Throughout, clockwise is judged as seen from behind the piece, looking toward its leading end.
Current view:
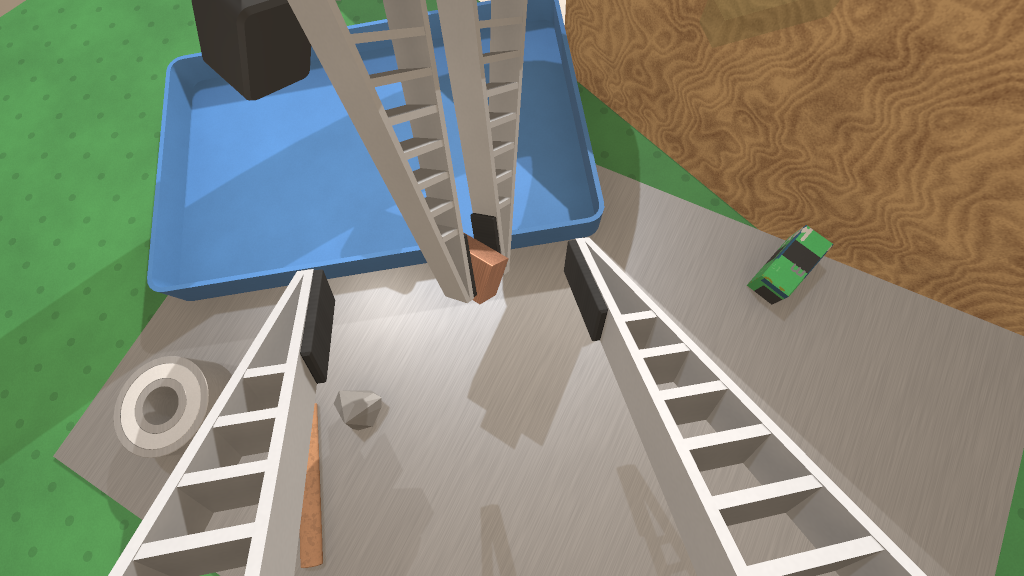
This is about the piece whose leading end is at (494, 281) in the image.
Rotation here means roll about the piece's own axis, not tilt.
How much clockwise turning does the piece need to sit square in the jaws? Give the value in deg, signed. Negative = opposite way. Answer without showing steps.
13
